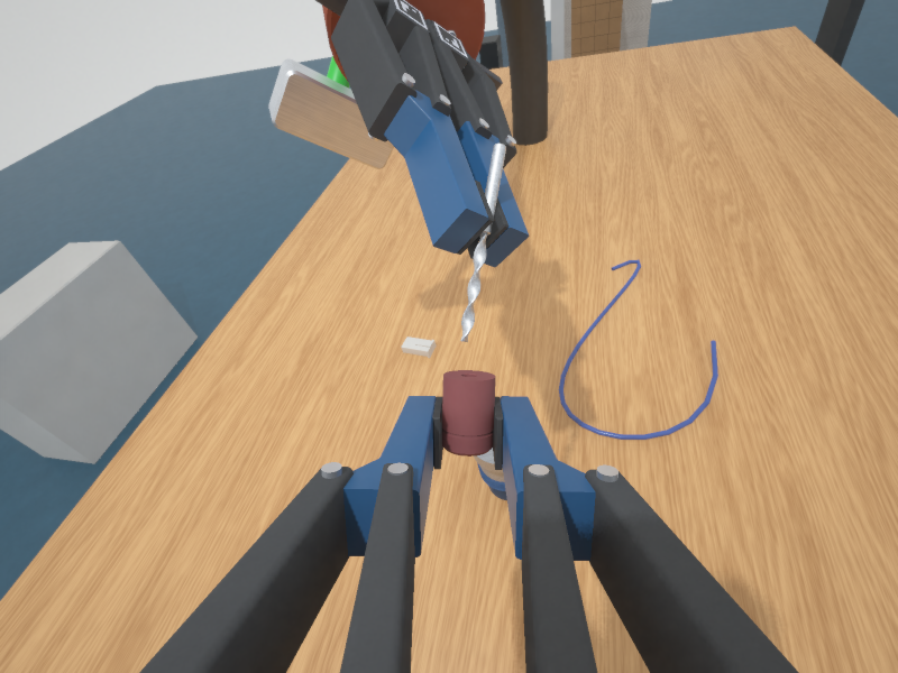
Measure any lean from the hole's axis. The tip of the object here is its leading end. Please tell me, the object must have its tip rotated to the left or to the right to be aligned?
To the right.
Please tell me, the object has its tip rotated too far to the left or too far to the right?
Too far to the left.
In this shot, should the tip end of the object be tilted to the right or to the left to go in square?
It should be tilted to the right.
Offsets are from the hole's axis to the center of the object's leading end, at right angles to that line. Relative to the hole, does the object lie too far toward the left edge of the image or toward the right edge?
It lies too far toward the left edge.
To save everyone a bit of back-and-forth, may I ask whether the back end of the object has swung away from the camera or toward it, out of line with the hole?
Away
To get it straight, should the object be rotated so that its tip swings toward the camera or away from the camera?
Away from the camera
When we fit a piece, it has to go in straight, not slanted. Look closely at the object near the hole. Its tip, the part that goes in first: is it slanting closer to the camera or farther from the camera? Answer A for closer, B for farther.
A
